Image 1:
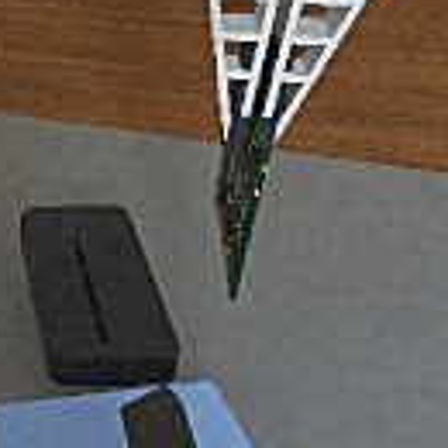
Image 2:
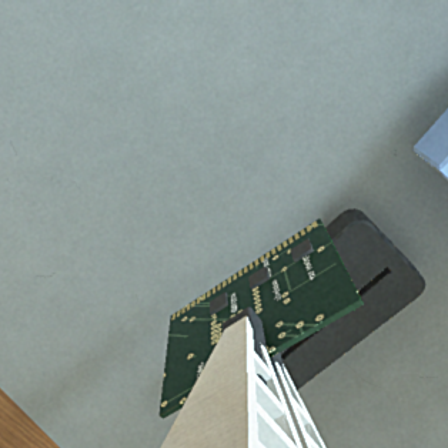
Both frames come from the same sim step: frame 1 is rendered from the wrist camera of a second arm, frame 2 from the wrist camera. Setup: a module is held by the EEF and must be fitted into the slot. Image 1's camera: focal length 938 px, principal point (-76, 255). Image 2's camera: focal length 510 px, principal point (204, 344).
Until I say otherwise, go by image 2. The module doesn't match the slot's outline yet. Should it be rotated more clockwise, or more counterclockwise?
It should be rotated more counterclockwise.
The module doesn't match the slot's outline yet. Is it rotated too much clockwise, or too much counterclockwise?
It's rotated too much clockwise.
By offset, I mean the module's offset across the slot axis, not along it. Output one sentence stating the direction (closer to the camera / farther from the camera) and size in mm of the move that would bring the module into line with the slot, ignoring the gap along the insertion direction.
Move it 35.5 mm farther from the camera.
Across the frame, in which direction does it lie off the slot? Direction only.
left
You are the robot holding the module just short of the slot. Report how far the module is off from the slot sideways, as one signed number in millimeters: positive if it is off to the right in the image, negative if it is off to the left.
-22.1 mm
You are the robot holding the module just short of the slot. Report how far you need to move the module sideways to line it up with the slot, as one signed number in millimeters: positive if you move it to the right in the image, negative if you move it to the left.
+22.1 mm
